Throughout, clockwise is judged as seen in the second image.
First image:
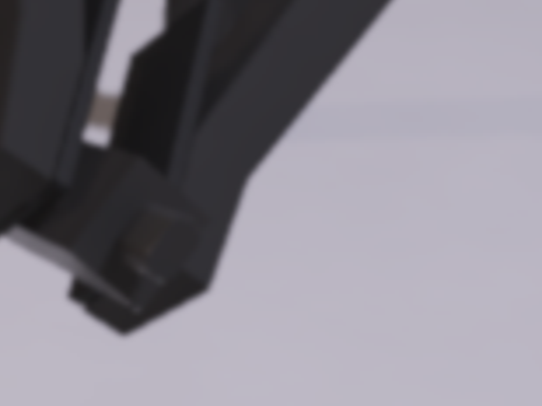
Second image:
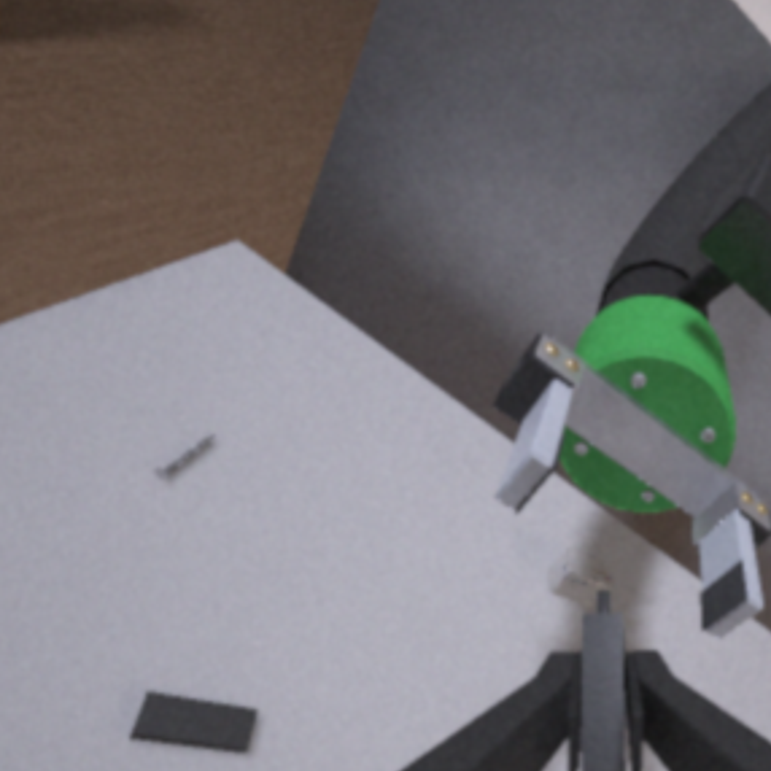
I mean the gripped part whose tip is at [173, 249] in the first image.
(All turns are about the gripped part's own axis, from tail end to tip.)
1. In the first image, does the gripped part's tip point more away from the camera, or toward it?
Toward
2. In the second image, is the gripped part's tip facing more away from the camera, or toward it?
Away
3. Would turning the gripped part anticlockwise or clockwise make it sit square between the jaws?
Clockwise
